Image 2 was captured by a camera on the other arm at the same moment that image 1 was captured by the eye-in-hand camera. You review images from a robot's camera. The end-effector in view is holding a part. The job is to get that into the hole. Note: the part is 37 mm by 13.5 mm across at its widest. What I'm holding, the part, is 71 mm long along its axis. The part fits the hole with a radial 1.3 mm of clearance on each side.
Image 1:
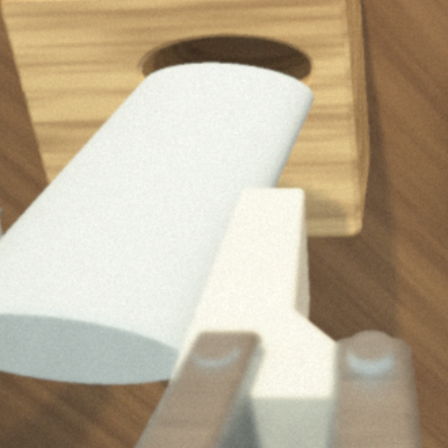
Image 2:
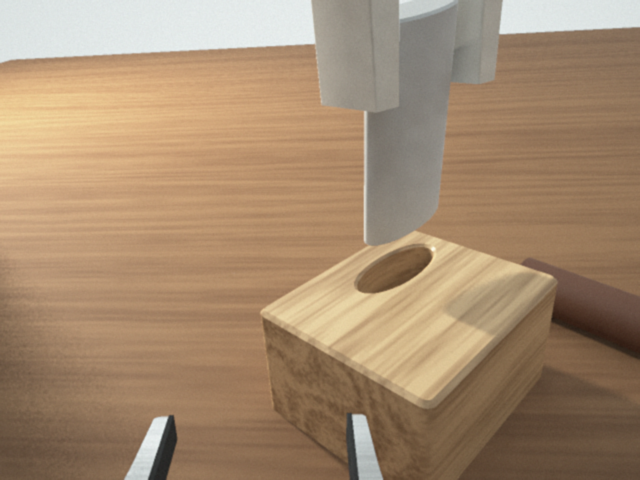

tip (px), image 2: (402, 222)
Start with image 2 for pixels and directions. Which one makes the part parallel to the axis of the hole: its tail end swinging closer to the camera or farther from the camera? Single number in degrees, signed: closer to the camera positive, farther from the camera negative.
-8
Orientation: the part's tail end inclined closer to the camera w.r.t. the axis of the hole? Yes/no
yes
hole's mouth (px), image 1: (225, 71)
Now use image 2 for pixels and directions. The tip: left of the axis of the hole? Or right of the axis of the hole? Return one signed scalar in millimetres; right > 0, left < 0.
1.6
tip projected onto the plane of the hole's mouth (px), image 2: (401, 260)
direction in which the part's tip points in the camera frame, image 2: [0.05, 0.81, 0.59]
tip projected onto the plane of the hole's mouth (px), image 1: (243, 66)
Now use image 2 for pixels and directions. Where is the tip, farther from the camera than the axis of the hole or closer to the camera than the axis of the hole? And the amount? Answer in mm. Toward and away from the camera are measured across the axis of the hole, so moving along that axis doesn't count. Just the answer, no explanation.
4.2 mm farther
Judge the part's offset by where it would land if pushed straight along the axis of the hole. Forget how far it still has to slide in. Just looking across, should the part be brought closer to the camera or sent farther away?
closer
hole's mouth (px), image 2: (396, 266)
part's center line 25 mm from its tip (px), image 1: (184, 155)
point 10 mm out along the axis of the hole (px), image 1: (214, 87)
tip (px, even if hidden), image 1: (228, 91)
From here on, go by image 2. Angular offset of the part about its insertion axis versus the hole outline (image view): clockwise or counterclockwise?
clockwise
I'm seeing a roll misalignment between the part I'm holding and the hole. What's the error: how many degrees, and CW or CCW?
3° CW
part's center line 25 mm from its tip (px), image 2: (406, 158)
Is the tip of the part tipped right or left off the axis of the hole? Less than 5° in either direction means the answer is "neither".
neither
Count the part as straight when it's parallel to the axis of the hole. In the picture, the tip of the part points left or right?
left
